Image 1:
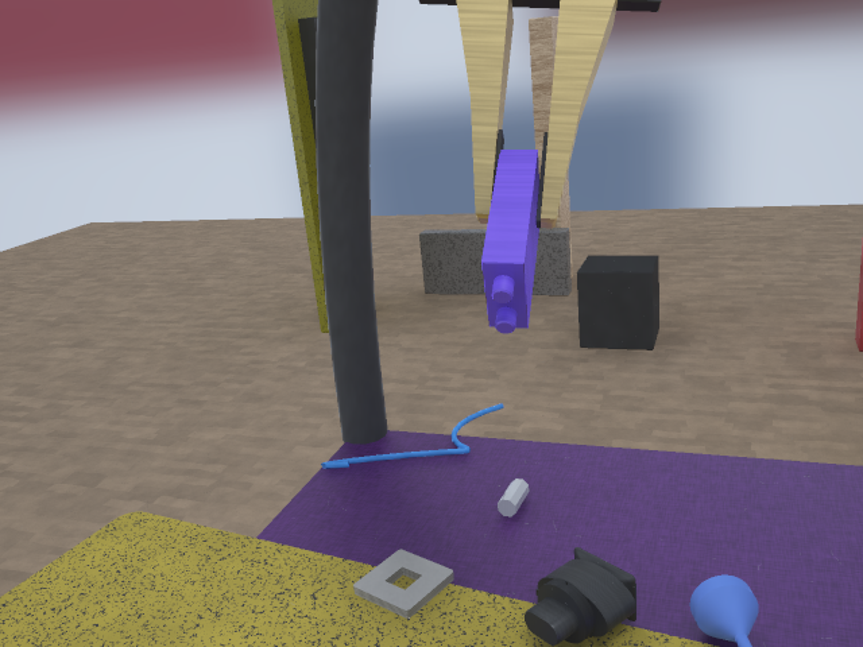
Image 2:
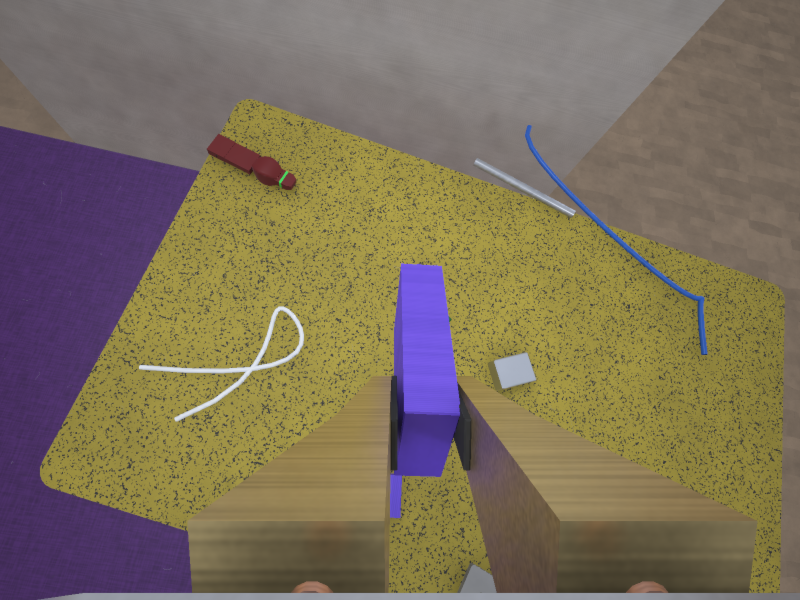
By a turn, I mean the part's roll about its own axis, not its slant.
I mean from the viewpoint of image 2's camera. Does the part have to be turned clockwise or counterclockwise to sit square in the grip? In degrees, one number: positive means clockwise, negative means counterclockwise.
-4
